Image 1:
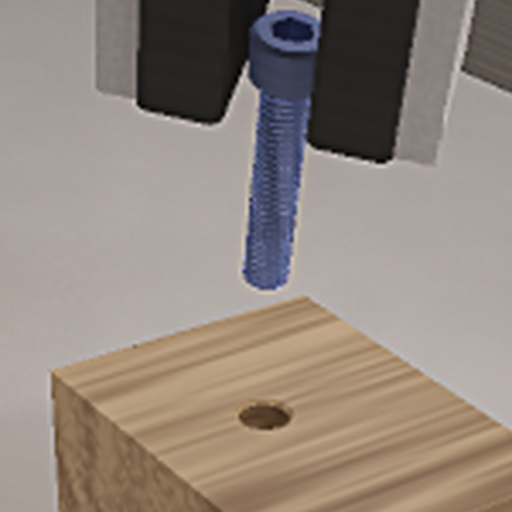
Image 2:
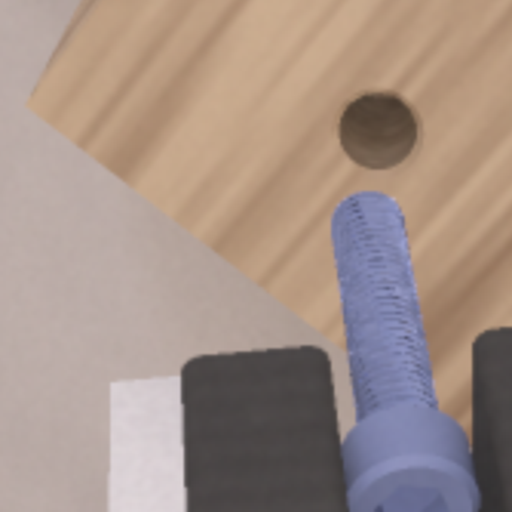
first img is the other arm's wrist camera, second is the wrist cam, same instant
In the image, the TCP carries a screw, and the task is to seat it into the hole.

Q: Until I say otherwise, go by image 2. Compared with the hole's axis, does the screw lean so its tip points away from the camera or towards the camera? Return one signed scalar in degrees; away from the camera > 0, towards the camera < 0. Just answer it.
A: -11
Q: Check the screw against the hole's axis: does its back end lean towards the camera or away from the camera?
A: away
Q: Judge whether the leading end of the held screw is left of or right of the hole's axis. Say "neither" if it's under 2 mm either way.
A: neither
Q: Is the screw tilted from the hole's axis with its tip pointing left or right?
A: left
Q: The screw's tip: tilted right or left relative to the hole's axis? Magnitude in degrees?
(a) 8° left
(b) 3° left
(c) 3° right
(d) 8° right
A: a
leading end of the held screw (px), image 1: [265, 276]
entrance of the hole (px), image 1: [264, 413]
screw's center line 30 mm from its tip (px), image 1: [288, 65]
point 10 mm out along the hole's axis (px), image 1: [266, 347]
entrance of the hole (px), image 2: [377, 134]
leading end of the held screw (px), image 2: [366, 221]
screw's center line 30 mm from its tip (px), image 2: [406, 469]
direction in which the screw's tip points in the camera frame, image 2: [-0.10, -0.72, 0.68]
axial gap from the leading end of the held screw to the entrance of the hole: 20.0 mm
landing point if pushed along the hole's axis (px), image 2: [373, 133]
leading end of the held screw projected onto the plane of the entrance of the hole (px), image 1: [261, 413]
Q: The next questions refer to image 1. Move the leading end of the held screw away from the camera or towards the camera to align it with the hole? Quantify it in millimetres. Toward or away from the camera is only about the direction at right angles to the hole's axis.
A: towards, 0.1 mm
